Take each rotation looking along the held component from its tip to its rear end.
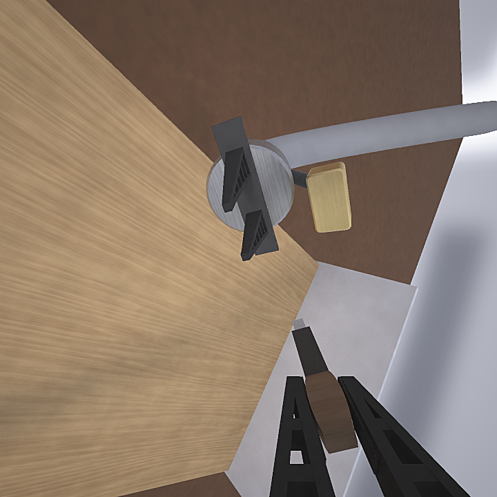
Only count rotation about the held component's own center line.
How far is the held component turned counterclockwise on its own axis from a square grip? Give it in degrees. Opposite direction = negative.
-17
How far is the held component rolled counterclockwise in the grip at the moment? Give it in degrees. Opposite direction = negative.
-17
